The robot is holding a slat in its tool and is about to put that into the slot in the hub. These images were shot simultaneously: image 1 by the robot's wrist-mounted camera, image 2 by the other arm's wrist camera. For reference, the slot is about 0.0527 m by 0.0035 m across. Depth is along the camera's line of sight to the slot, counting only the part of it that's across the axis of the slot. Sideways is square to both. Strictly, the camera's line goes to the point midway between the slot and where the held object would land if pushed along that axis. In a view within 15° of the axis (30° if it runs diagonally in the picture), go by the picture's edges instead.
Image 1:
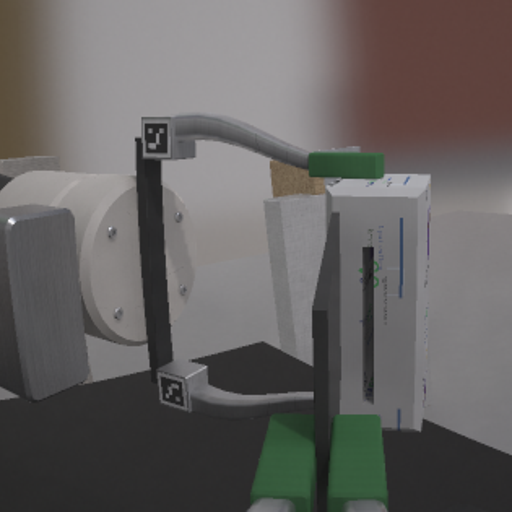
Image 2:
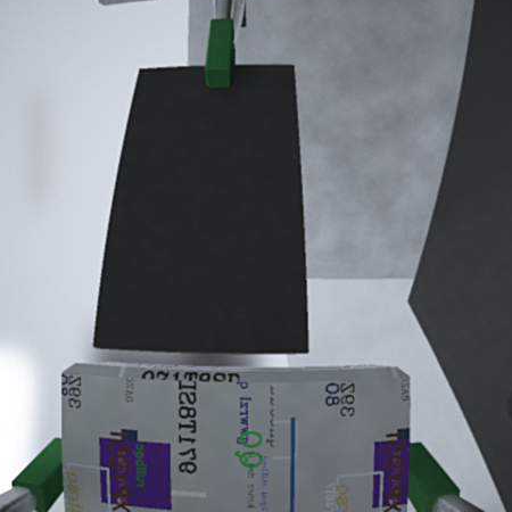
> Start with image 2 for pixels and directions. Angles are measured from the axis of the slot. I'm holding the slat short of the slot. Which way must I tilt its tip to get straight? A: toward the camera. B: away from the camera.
B

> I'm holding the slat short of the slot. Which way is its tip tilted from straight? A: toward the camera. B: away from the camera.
A

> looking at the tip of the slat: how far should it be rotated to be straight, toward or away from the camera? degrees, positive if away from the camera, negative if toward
+9°

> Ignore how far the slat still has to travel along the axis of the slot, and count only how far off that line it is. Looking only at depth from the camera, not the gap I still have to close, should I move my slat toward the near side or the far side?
Toward the far side.

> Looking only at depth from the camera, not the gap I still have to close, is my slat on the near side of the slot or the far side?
It's on the near side.

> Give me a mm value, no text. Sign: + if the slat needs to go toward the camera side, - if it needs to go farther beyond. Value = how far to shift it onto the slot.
-8

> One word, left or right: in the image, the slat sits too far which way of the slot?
left
